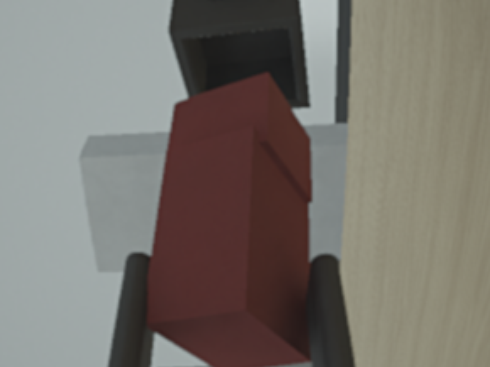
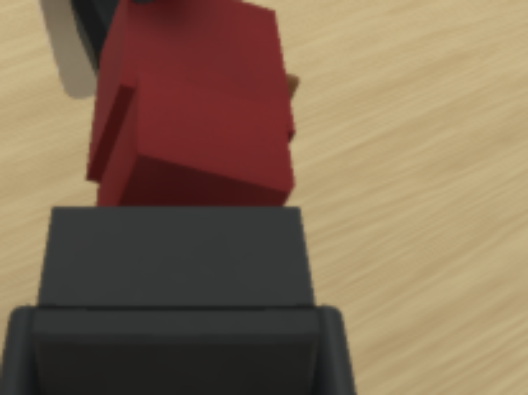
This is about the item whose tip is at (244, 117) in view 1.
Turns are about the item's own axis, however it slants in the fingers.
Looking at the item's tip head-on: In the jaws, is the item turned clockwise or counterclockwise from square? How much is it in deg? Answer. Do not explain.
clockwise, 28 deg

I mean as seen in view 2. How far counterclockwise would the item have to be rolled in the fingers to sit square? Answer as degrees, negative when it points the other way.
28

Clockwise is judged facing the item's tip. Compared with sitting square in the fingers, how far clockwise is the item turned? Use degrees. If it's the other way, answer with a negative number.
28

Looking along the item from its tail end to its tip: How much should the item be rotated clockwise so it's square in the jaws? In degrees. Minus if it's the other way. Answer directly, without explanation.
28
